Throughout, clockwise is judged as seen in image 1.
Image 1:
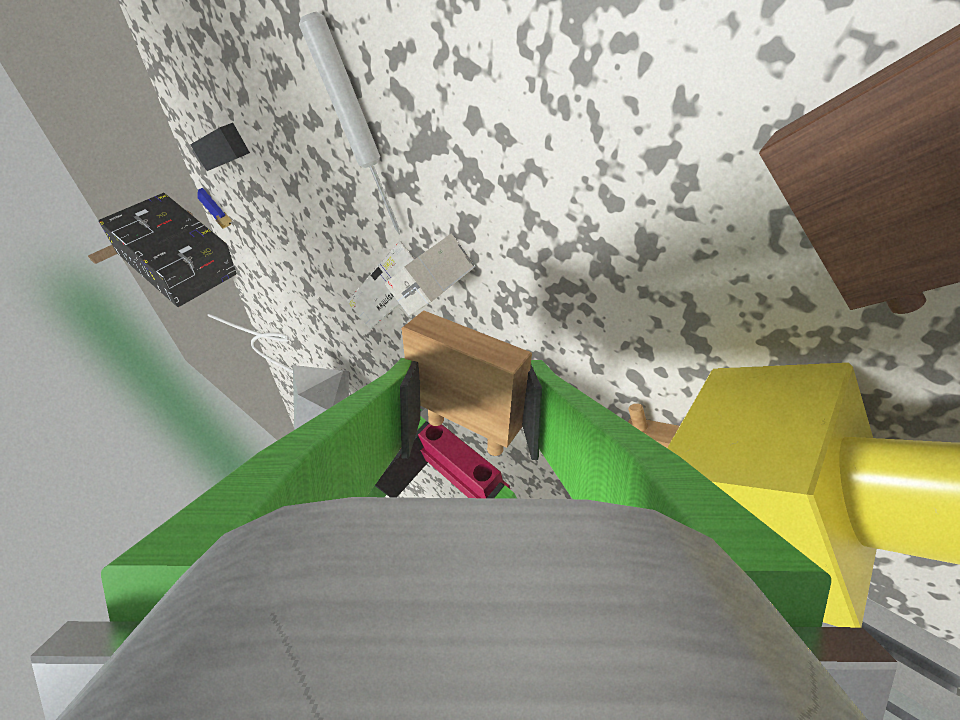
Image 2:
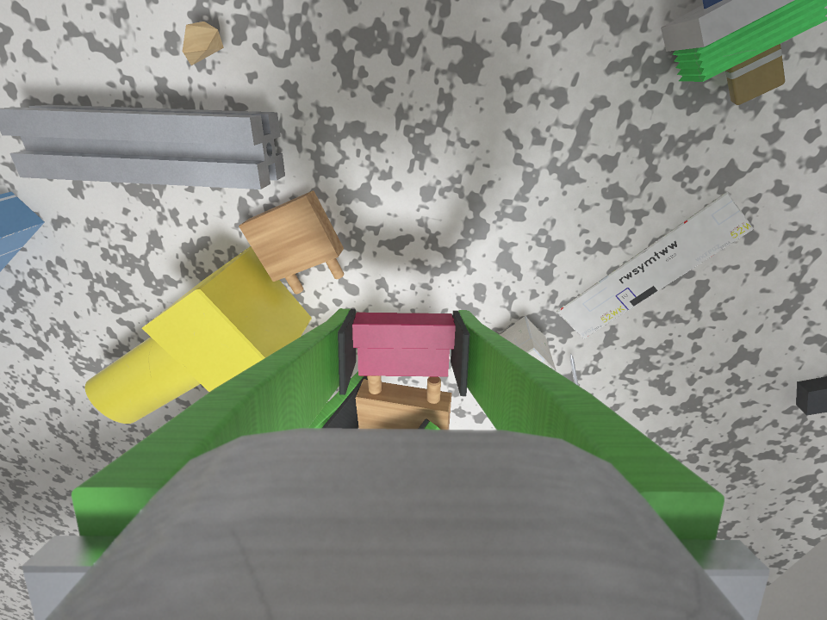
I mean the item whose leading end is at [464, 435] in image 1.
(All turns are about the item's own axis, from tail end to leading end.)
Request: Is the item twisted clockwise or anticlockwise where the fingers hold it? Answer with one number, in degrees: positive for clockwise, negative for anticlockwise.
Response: 32
